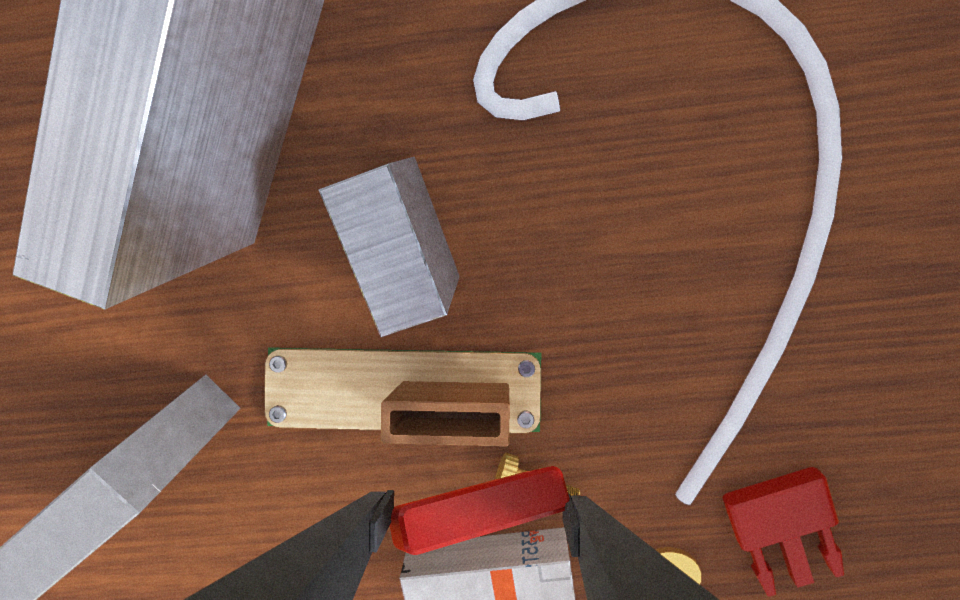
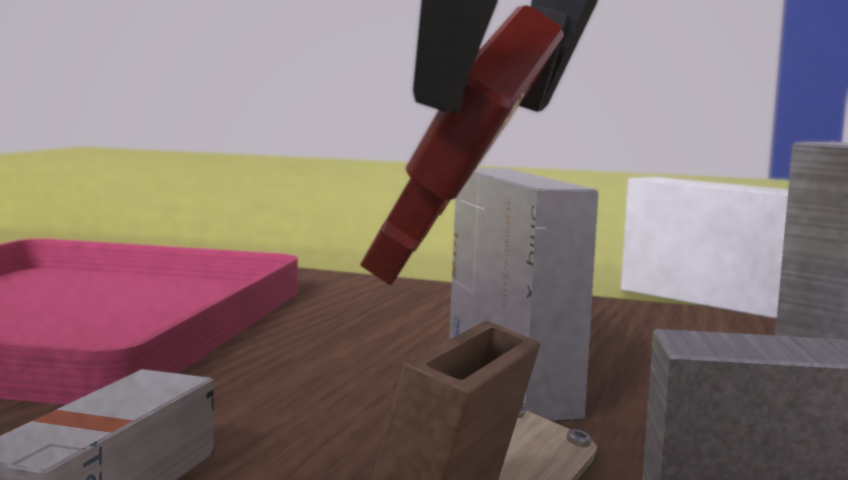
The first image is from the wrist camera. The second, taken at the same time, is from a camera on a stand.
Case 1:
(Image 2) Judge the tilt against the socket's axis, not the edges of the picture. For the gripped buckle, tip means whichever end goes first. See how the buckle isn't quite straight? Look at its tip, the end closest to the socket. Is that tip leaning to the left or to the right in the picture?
Left
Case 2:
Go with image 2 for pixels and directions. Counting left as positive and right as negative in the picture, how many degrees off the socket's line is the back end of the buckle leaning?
-14°
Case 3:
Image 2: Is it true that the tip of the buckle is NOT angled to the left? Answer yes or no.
no
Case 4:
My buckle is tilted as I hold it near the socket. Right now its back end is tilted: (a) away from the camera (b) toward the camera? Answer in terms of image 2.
b
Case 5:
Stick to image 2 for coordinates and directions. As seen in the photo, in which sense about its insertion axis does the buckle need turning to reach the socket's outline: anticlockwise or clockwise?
clockwise
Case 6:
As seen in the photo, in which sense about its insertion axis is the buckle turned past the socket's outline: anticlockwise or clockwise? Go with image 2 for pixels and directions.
anticlockwise
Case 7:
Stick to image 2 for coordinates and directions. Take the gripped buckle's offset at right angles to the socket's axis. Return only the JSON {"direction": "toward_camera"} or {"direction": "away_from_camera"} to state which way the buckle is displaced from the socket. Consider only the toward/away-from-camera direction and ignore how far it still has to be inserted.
{"direction": "away_from_camera"}
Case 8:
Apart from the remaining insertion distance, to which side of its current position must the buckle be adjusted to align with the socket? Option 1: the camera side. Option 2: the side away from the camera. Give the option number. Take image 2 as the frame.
1
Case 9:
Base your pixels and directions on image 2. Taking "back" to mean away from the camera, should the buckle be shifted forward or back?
forward
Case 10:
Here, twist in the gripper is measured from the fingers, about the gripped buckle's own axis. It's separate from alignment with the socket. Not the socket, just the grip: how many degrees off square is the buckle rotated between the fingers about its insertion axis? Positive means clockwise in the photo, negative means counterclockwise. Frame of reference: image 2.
-16°
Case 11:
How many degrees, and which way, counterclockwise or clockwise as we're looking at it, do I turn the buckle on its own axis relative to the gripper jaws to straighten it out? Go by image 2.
16 degrees clockwise
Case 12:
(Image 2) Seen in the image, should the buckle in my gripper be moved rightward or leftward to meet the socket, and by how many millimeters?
Rightward, 21 mm
